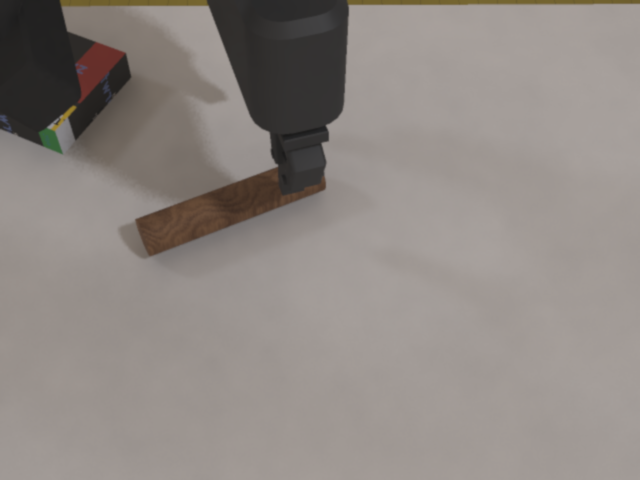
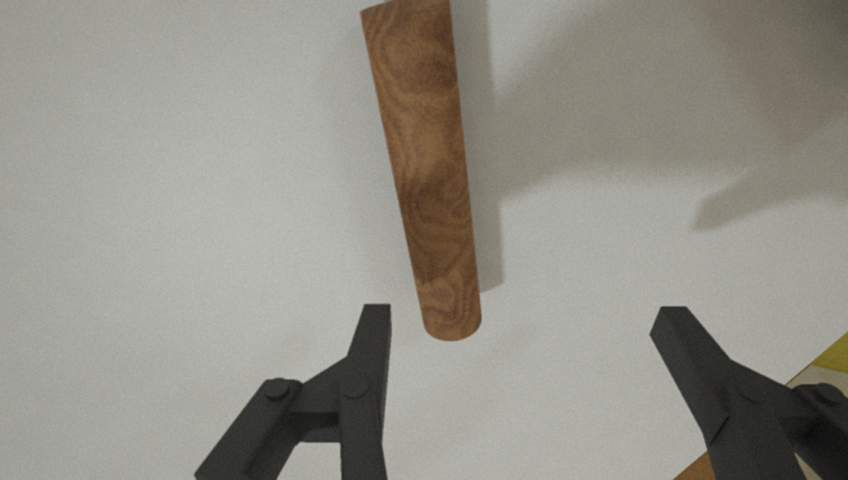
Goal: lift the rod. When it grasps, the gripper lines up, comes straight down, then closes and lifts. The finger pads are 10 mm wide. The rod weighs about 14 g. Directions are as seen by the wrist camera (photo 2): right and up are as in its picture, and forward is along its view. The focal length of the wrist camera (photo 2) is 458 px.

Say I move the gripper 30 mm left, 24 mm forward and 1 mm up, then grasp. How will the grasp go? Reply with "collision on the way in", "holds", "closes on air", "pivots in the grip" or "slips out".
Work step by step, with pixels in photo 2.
Open fingertips: [297, 302] and [515, 304]
Their height above the table: 8 mm
Way in: clear.
The fingers overlap it by 10 mm from their tips.
Width at the pads: 18 mm
Once gripped, the pads press on it head-on.
Weight: about 14 g
Center of mass: [433, 195], 39 mm horizontally from the middle of where it's gripped
The pads can hold that.
Answer: holds
